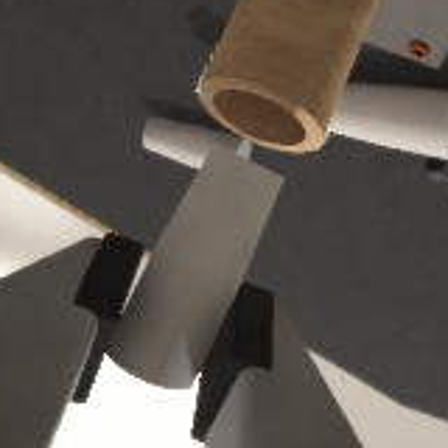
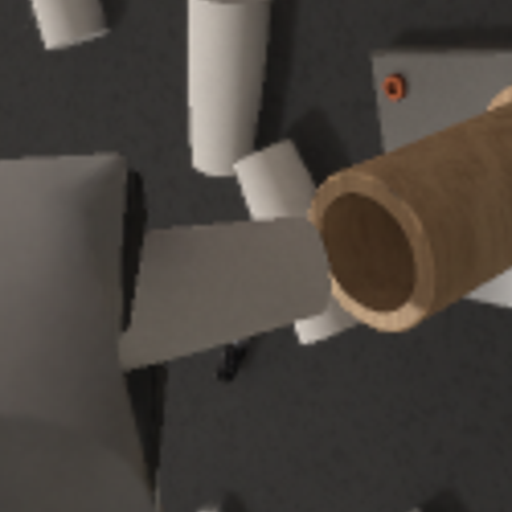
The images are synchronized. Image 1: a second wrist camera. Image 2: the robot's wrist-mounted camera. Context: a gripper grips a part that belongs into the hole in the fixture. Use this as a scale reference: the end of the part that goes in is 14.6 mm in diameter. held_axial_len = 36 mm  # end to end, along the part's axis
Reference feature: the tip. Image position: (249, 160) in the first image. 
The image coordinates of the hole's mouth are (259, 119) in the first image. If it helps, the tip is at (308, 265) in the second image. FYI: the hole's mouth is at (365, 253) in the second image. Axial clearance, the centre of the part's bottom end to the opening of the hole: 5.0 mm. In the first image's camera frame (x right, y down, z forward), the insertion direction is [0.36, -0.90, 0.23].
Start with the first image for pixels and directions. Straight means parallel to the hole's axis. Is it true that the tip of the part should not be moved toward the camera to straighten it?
Yes
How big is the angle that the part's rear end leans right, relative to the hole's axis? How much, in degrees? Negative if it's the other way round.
-2.8
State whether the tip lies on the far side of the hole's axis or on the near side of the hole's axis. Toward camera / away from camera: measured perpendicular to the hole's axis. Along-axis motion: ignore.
far side
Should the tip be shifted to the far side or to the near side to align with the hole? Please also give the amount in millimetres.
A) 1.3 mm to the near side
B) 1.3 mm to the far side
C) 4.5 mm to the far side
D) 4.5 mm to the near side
D
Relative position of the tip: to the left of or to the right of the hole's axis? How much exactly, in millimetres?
1.1 mm right
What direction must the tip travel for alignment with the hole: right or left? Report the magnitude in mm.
1.1 mm left
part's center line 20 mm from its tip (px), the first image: (193, 275)
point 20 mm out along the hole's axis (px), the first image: (207, 240)
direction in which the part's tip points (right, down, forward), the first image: [0.45, -0.89, -0.11]
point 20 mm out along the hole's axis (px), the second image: (235, 318)
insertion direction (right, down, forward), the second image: [0.76, -0.31, 0.56]
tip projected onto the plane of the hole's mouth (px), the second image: (338, 250)
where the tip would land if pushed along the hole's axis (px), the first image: (261, 132)
